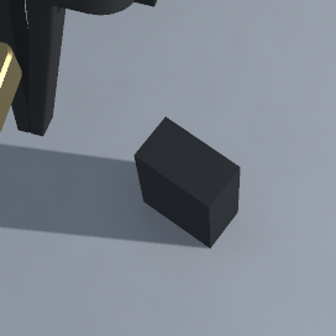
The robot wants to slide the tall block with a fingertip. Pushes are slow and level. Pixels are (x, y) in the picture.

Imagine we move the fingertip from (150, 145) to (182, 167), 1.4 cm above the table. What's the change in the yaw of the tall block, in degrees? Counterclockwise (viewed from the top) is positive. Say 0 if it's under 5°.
-14
